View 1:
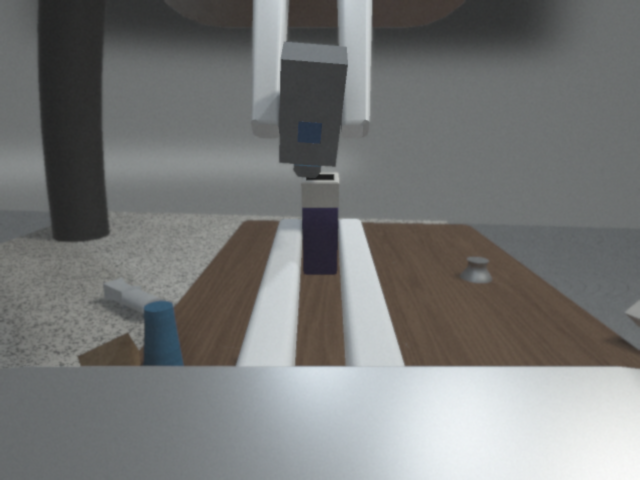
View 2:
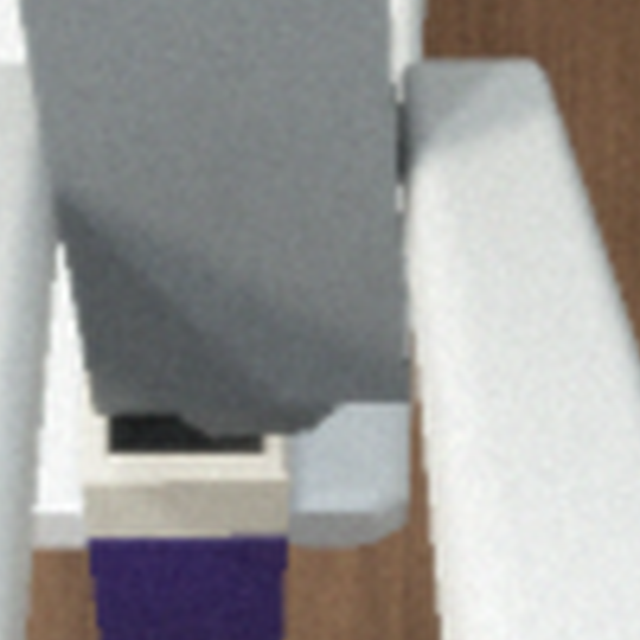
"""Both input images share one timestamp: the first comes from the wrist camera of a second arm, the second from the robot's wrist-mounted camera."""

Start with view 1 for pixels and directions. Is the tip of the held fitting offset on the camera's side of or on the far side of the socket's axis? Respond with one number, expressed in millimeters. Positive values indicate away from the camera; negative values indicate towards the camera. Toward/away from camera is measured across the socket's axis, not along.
0.5

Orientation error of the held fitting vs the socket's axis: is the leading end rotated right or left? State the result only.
left

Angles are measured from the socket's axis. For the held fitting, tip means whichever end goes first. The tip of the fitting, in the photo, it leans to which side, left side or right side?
left

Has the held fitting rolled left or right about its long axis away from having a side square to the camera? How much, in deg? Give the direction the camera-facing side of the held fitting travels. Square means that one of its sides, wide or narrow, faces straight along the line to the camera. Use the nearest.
0 degrees

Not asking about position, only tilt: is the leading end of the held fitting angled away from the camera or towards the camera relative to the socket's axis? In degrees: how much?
away, 14 degrees

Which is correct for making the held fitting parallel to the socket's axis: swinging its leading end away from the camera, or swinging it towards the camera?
towards
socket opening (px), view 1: (320, 177)
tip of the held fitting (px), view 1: (306, 174)
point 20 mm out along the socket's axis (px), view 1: (320, 108)
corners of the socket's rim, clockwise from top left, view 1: (306, 173), (334, 173), (334, 180), (305, 180)
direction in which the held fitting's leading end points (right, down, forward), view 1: [-0.08, 0.71, 0.70]
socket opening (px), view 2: (185, 410)
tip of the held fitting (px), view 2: (261, 412)
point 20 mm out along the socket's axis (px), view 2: (178, 231)
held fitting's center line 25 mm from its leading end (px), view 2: (222, 74)
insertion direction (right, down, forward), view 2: [-0.01, 0.46, 0.89]
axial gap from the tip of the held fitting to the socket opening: 0.6 mm
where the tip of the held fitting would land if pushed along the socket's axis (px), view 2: (260, 417)
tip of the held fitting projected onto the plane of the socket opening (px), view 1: (306, 176)
